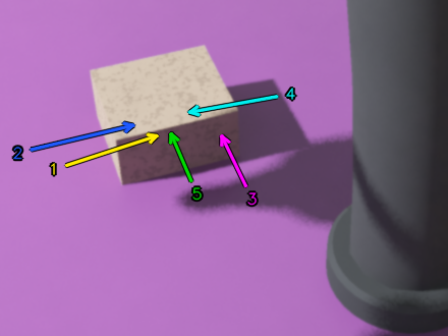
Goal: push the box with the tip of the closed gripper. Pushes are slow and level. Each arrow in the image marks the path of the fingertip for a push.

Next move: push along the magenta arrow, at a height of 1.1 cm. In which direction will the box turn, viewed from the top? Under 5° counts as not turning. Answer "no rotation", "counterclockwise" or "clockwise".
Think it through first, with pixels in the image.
The push goes from (245, 186) to (221, 136).
In the image, it goes mostly up.
The center of mass is at (164, 113). Projected to the push's height, it's at (165, 122).
The push's line passes right of the center of mass.
Pushing up, right of the center of mass, turns it counterclockwise.
Answer: counterclockwise
